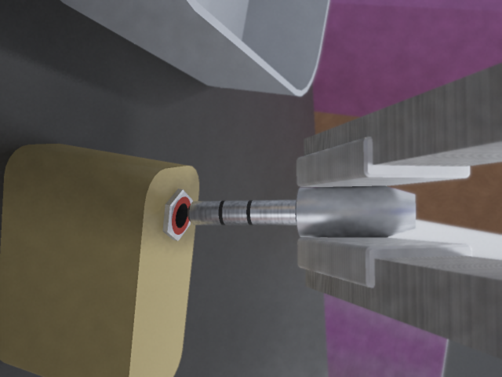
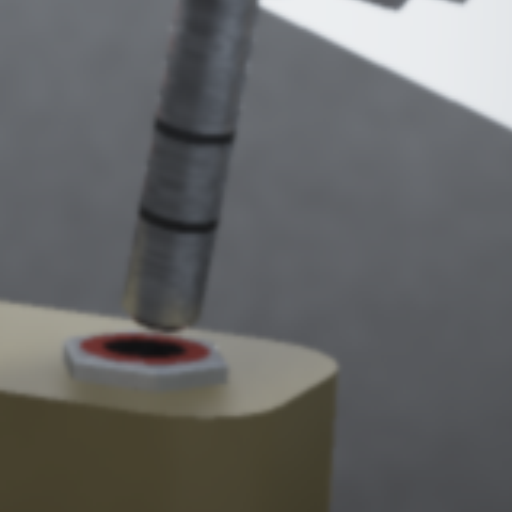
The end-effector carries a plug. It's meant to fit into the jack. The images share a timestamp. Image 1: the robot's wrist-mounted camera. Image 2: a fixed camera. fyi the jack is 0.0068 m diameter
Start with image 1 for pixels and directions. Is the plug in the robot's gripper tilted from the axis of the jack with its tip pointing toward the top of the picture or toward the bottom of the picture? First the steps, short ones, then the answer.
Tip at x=190, y=213
50 mm back along its center line: x=382, y=211
If it were straight, that would be at x=377, y=251
The difference has a component of 40.4 px toward the top of the picture
At about 4.17 px/mm, that's 40.4 / 4.17 = 9.7 mm
Its back end leans asin(9.7 / 50) = 11° that way, so its tip points toward the bottom of the picture
Answer: Down
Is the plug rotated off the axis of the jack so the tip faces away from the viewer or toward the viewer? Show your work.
If it were straight, the plug would be seen about 64° from end-on
It's seen about 68° from end-on
Its back end leans 68 - 64 = 4° away from the viewer, so its tip points toward the viewer
Answer: Toward
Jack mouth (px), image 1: x=181, y=215
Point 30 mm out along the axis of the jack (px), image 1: x=286, y=237
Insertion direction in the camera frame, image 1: [-0.92, -0.17, 0.35]
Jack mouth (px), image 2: x=144, y=348
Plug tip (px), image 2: x=158, y=321
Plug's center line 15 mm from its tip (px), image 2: x=191, y=148
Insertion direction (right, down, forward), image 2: [-0.02, 0.98, 0.17]
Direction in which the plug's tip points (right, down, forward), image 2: [-0.11, 0.93, 0.35]
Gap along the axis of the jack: 2.5 mm
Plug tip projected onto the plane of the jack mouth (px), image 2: x=157, y=351
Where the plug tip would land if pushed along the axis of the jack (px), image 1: x=182, y=211
